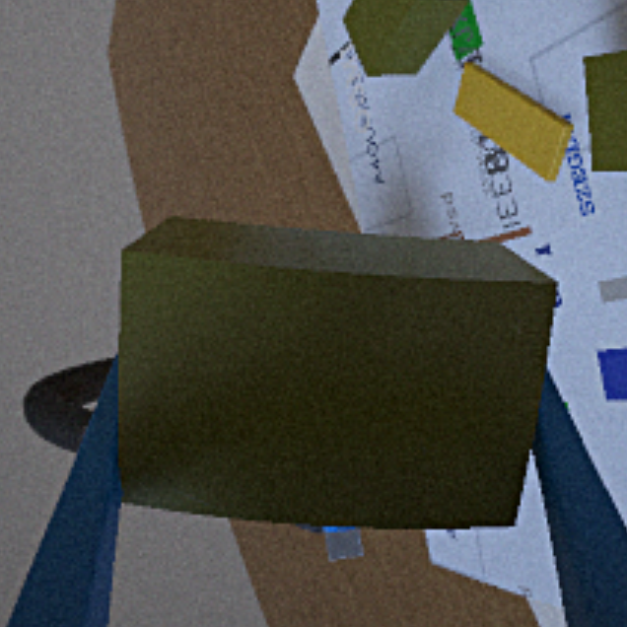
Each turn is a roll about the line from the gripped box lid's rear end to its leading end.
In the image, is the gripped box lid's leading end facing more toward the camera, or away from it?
away

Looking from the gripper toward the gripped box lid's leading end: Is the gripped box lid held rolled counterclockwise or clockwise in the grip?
clockwise

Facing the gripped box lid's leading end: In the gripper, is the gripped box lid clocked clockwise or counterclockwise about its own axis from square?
counterclockwise

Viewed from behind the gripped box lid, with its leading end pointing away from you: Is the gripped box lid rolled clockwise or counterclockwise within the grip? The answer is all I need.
clockwise

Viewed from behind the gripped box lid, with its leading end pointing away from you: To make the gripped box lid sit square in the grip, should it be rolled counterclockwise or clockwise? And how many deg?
6.6 degrees counterclockwise
